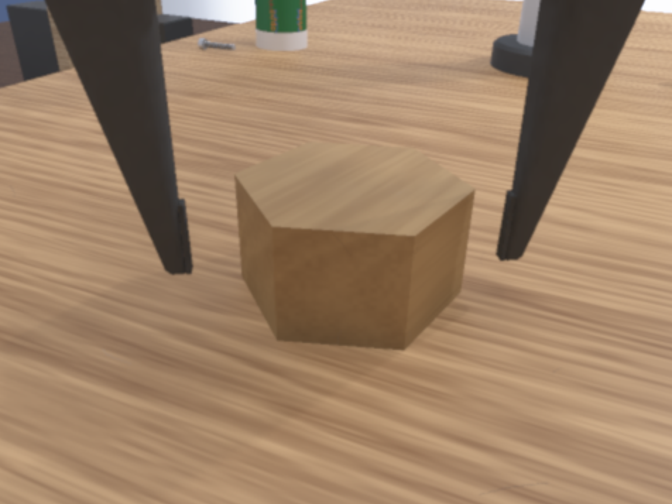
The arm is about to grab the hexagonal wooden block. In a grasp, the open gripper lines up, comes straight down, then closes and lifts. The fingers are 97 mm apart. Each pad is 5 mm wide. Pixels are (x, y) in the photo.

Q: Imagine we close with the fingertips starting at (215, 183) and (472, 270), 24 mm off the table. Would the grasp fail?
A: No
